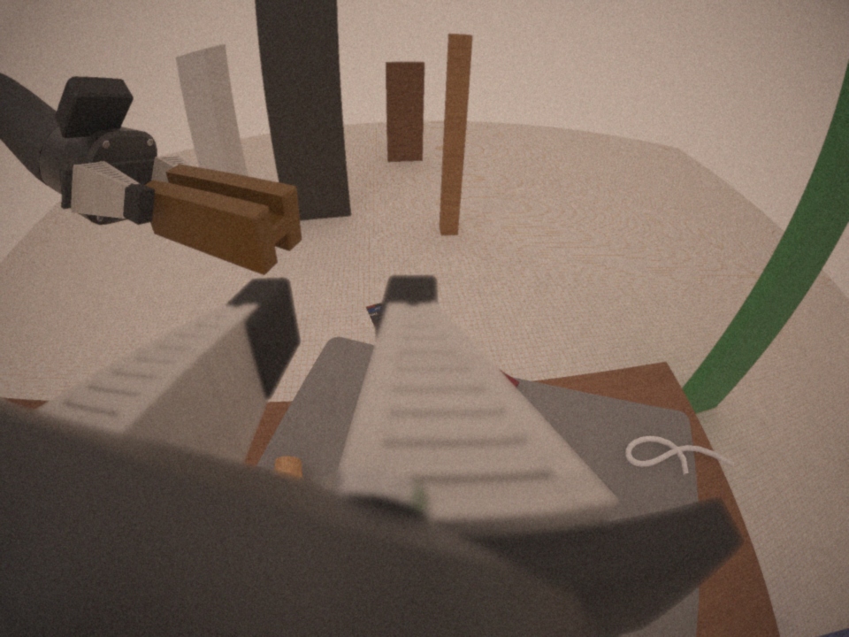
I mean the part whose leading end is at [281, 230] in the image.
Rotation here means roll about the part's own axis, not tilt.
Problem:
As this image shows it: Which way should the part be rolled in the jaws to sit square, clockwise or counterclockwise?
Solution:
clockwise

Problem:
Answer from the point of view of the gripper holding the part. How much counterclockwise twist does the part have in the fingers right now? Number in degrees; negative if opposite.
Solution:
-23

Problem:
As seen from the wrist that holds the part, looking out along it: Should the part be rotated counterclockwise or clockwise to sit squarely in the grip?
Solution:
counterclockwise

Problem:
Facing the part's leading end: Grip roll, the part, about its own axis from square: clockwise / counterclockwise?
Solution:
counterclockwise
